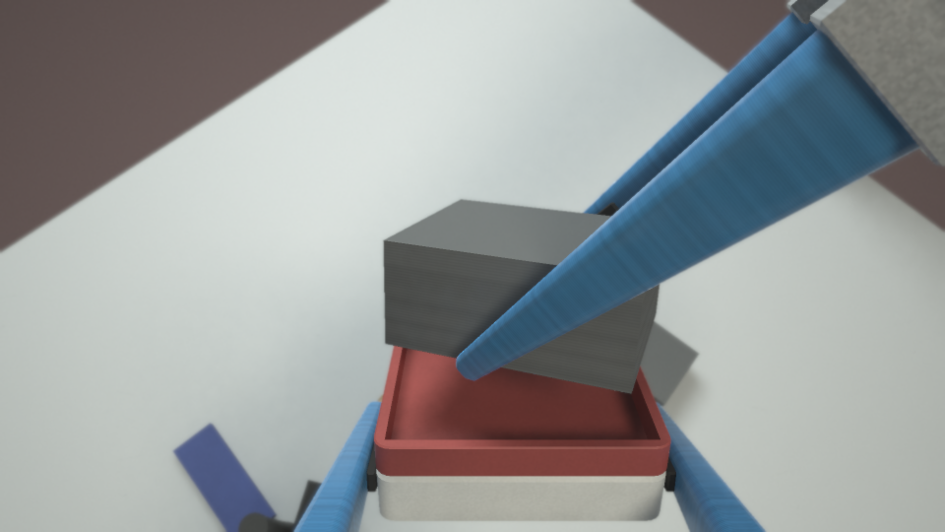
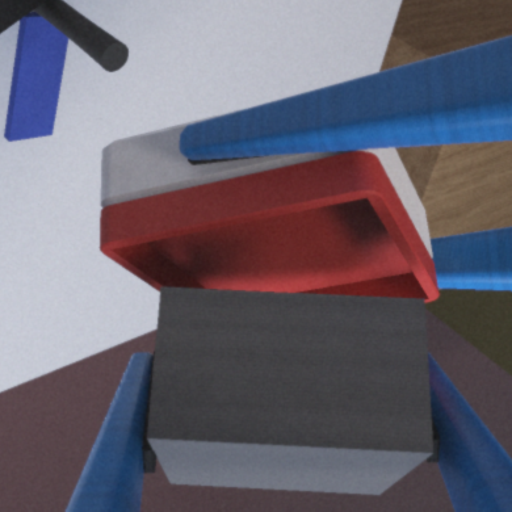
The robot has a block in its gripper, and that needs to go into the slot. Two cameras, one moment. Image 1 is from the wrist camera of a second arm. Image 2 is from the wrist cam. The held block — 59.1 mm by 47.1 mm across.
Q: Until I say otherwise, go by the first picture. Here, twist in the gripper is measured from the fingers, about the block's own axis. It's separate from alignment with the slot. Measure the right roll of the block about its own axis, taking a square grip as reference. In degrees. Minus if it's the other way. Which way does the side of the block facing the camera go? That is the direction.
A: 0.0

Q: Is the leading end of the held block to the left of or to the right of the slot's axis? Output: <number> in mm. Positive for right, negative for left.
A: 3.1

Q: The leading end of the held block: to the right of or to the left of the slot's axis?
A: Right

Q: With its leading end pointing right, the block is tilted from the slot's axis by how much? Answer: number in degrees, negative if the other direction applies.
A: -1.0

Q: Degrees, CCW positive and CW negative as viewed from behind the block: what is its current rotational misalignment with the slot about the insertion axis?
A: -21.1°

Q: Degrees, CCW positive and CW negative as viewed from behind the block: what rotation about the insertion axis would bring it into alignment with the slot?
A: 21.1°

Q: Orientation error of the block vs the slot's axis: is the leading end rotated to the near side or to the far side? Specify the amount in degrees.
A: Near side, 5.6°

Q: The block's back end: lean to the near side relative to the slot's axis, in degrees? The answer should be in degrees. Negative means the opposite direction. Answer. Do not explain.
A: -5.6

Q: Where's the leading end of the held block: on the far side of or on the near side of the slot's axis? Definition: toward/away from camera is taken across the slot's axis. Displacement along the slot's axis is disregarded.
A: Far side

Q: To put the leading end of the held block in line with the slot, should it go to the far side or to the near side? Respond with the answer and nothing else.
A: Near side

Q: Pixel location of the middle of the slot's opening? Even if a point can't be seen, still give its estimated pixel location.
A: (516, 376)

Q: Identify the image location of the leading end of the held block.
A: (529, 328)

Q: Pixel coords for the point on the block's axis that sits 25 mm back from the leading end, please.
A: (534, 235)

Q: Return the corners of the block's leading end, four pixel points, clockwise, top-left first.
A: (385, 344), (458, 283), (656, 314), (631, 394)

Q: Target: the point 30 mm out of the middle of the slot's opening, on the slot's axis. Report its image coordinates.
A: (519, 274)

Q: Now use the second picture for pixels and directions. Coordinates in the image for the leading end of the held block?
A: (283, 337)

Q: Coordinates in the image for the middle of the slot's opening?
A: (285, 276)

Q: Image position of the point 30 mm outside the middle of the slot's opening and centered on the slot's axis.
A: (297, 416)

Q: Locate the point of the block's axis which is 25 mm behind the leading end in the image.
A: (281, 463)

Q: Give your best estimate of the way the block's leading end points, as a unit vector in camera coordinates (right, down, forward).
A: [0.05, -0.89, 0.46]

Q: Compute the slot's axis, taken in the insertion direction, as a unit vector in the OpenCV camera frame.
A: [-0.05, -0.88, 0.47]

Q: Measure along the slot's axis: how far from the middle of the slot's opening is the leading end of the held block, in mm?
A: 14.4 mm

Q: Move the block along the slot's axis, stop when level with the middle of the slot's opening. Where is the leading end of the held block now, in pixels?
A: (278, 272)

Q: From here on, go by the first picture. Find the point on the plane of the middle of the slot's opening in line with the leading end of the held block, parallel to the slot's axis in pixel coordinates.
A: (527, 375)

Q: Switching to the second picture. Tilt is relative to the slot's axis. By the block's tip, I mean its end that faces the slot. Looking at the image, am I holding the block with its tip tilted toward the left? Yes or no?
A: No
